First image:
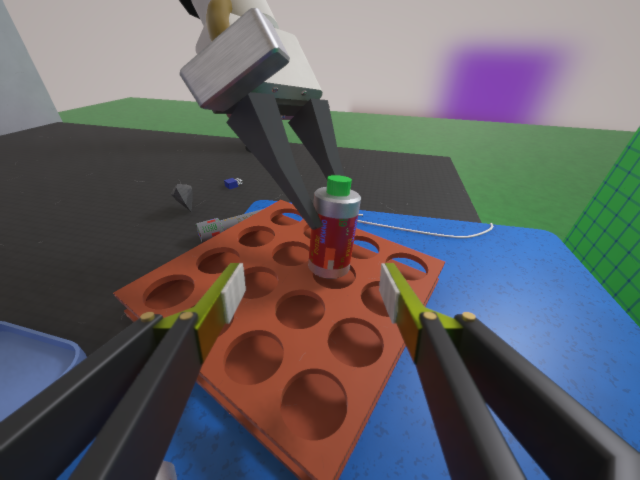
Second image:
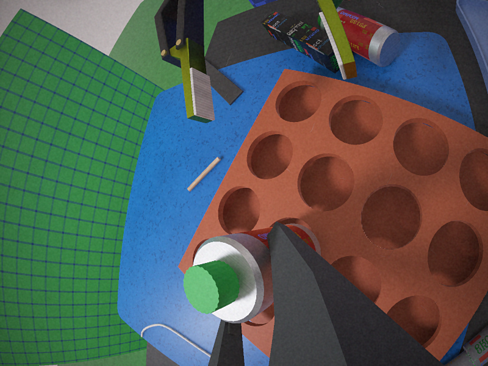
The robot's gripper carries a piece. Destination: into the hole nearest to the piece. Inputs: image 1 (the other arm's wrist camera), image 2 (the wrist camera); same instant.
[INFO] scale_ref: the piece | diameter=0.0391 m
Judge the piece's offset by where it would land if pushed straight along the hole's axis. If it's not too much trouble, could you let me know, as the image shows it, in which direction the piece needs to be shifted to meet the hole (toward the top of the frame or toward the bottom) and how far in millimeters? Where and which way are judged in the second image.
Toward the top of the frame, 4 mm
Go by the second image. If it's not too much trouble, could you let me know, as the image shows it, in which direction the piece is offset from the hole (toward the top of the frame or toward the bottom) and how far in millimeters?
Toward the bottom of the frame, 4 mm
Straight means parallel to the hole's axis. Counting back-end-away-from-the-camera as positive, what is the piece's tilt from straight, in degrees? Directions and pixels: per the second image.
4 degrees
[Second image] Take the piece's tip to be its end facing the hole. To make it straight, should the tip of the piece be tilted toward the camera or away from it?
The tip should be tilted 4° away from the camera.
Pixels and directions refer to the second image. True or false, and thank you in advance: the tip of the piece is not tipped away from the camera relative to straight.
True
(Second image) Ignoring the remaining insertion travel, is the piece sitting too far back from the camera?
No.
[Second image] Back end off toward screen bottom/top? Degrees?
Toward screen bottom, 9°
